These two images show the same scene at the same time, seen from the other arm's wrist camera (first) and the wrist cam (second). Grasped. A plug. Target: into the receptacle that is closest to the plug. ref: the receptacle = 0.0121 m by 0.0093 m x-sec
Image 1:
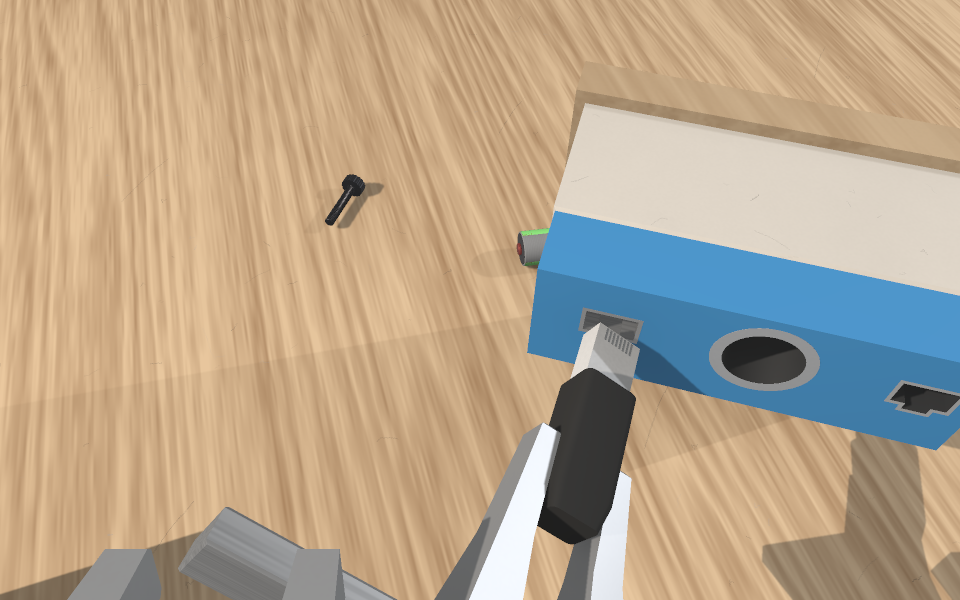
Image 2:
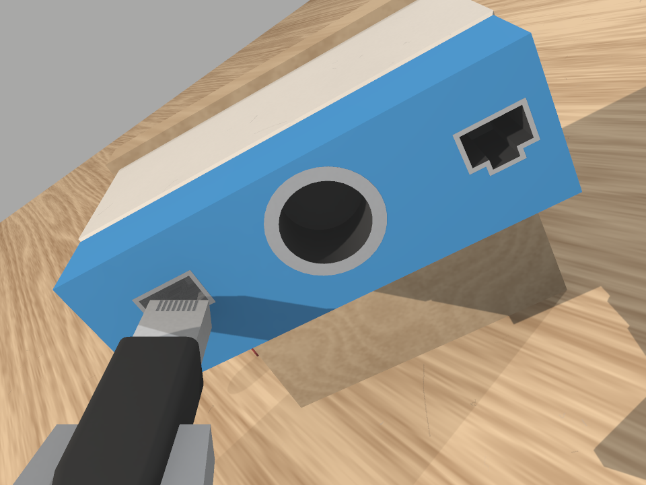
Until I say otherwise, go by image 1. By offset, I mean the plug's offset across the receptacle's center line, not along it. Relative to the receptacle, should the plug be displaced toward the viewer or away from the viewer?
Toward the viewer

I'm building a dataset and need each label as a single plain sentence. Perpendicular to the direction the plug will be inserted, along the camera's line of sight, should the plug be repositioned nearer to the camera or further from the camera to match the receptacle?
It should be repositioned nearer to the camera.

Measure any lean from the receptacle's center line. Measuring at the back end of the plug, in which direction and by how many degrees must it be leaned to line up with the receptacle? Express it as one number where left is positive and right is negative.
-2°

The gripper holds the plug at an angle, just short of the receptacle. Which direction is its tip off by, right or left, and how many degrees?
Right, 2 degrees

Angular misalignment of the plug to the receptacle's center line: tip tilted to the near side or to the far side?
Far side

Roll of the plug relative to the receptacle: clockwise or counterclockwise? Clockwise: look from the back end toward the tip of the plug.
Clockwise

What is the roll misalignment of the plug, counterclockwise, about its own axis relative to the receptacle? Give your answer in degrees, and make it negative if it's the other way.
-28

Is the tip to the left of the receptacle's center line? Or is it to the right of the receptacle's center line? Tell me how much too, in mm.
Right, 1 mm

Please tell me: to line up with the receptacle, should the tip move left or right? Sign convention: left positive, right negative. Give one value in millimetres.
1

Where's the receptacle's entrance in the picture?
(610, 325)

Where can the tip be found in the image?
(611, 341)

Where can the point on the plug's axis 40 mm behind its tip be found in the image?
(572, 488)

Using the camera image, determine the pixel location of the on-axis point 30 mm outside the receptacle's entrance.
(586, 436)

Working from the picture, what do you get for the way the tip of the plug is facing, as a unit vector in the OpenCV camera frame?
[0.31, -0.70, 0.64]

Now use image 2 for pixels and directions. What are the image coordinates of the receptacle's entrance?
(174, 300)

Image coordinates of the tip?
(181, 313)

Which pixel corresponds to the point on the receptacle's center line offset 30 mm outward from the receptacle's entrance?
(145, 413)

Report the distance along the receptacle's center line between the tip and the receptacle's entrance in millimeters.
3 mm

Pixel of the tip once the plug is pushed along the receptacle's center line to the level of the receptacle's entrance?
(183, 304)

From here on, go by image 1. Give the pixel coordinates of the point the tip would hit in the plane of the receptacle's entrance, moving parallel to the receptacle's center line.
(613, 331)
